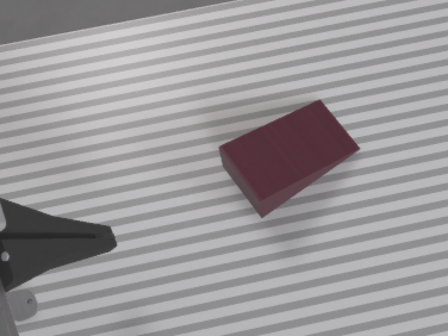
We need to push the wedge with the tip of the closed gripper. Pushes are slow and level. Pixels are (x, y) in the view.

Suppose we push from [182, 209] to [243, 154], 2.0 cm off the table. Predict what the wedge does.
It slides, and turns clockwise by about 15° (seen from above).
